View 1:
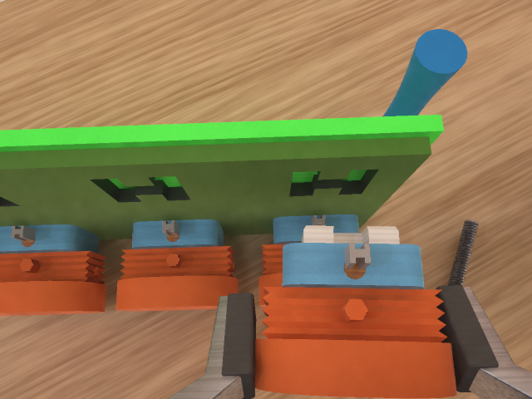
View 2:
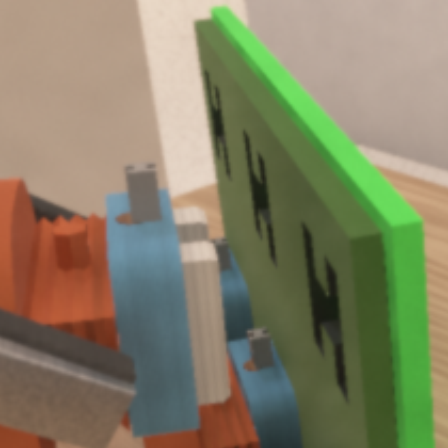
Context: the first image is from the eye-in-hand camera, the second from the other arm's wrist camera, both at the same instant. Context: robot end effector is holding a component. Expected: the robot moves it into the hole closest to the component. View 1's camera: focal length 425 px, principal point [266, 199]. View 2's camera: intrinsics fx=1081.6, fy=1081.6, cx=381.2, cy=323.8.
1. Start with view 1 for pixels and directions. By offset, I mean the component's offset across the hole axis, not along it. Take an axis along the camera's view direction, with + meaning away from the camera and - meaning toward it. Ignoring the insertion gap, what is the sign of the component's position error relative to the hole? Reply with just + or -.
-

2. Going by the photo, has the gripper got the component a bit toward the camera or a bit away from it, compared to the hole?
A bit toward the camera, 7 mm.

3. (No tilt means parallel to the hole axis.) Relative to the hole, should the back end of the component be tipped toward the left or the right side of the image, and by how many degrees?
Toward the right side, 3 degrees

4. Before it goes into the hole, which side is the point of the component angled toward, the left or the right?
It's angled toward the right.

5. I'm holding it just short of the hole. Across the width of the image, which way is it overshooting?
To the right.

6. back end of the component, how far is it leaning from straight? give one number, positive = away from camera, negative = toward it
-4°

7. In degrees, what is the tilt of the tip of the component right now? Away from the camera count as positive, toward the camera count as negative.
+4°
